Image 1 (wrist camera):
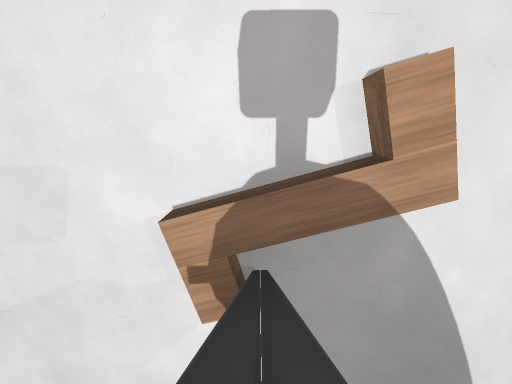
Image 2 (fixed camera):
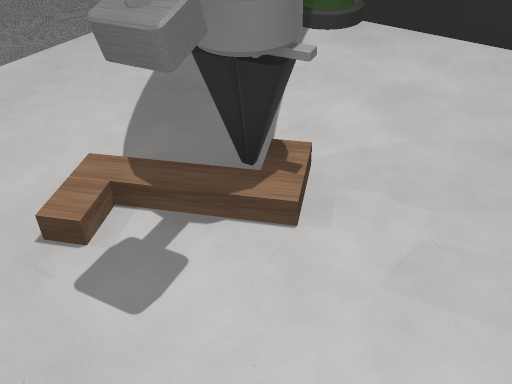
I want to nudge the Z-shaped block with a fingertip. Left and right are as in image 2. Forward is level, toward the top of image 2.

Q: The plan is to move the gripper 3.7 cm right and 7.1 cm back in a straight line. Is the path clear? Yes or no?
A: No
